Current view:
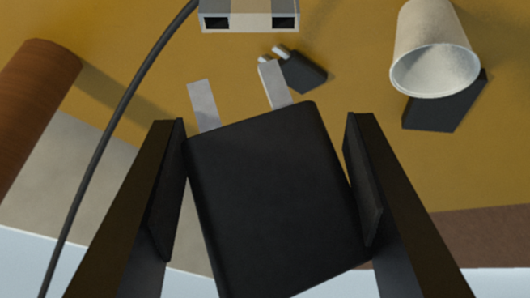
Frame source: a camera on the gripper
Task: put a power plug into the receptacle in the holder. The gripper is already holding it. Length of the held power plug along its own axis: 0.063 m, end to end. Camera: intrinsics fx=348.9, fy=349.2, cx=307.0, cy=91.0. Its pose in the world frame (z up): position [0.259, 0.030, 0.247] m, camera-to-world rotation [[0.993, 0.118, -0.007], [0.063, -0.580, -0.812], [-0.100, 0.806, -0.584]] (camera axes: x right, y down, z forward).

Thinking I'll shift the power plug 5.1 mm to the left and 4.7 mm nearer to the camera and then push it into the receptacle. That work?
No. That move goes the wrong way. Tilt the power plug's tail end 18° to the left and 11° nearer to the camera, pivoting on its tip. Move the power plug 5.1 mm to the right and 4.7 mm nearer to the camera. Then guide it straight in.
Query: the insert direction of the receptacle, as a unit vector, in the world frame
[-0.19, 0.00, -0.98]
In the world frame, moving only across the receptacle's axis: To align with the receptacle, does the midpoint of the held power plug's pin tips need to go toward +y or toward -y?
+y
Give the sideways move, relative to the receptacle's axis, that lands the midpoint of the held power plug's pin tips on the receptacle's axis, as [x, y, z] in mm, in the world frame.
[5.5, 4.1, -1.1]
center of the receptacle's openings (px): [250, 23]
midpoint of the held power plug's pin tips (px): [232, 72]
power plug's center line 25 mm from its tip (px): [258, 146]
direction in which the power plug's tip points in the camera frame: [-0.36, -0.87, 0.33]
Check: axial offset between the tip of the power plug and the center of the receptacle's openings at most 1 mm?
no
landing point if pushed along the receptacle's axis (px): [234, 32]
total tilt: 22°
